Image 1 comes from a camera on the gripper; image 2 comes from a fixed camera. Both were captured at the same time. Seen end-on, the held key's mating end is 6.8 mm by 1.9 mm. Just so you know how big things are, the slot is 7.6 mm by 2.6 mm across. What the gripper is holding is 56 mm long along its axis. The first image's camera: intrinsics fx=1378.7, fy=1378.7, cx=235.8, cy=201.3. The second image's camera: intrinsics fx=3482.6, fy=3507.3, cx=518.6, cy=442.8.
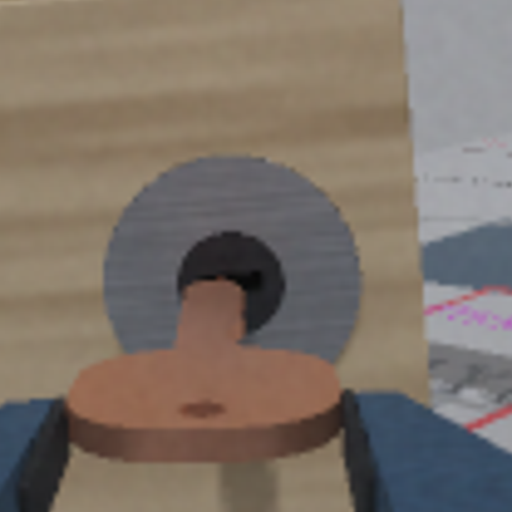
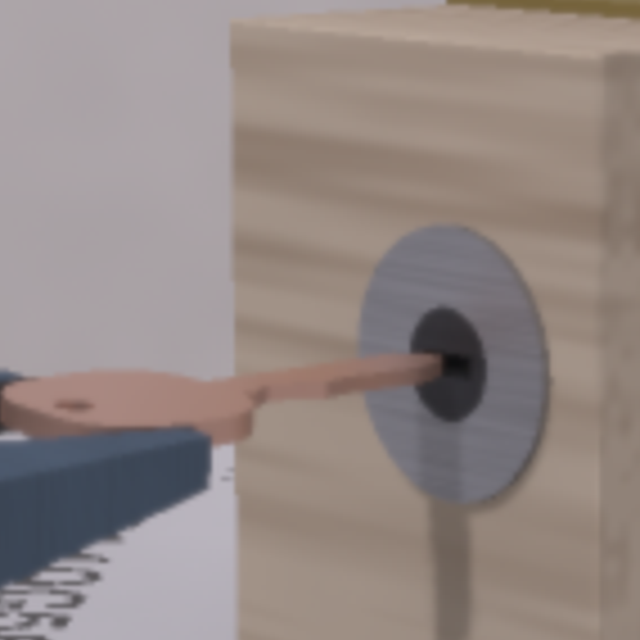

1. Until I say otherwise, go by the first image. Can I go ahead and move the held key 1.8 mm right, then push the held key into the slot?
No. Swing the held key's back end 3° left, pivoting on its leading end. Turn it 4° counterclockwise, as seen from its back end. Then make that move, and guide it straight in.
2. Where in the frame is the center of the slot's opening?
(231, 284)
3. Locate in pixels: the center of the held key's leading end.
(216, 287)
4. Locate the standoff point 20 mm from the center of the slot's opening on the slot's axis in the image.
(220, 329)
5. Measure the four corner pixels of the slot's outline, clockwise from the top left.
(198, 276), (261, 270), (263, 292), (200, 297)
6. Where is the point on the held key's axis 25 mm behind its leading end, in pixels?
(210, 342)
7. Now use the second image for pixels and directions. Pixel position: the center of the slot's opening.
(447, 364)
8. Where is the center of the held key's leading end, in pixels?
(435, 364)
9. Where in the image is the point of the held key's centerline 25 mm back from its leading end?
(267, 389)
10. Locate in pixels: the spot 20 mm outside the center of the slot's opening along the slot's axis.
(308, 386)
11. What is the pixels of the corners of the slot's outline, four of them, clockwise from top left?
(424, 348), (470, 357), (470, 381), (424, 371)
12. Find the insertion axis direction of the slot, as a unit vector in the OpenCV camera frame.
[0.73, -0.13, 0.67]
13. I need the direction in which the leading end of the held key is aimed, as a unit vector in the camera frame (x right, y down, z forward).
[0.70, -0.12, 0.71]
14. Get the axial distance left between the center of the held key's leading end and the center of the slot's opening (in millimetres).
0.2
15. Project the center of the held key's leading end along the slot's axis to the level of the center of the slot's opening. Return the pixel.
(436, 363)
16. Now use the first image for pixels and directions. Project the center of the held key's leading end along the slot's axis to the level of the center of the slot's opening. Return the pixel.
(216, 286)
